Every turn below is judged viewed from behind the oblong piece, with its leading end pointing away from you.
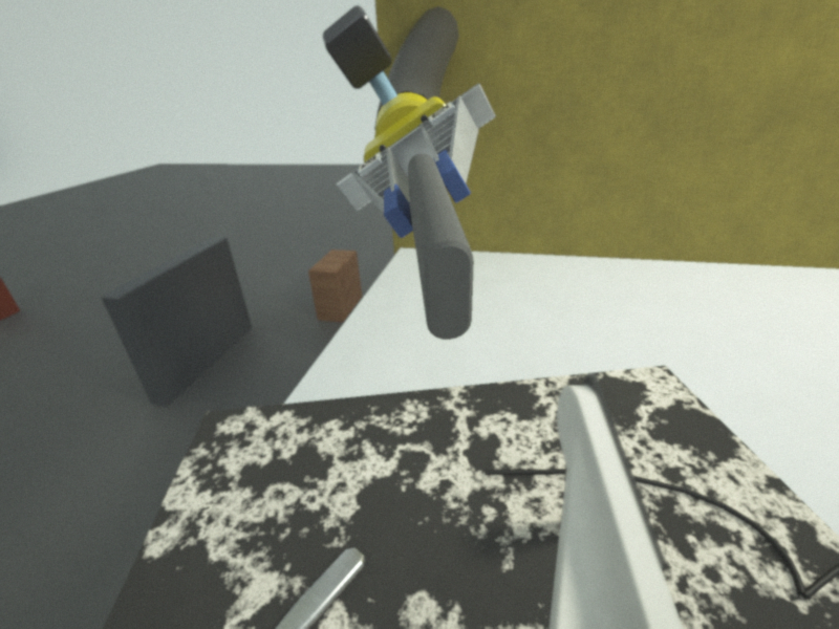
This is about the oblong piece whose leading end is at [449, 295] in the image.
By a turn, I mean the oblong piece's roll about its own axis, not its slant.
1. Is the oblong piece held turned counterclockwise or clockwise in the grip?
counterclockwise
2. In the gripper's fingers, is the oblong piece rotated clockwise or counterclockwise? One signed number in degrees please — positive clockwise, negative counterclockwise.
-30
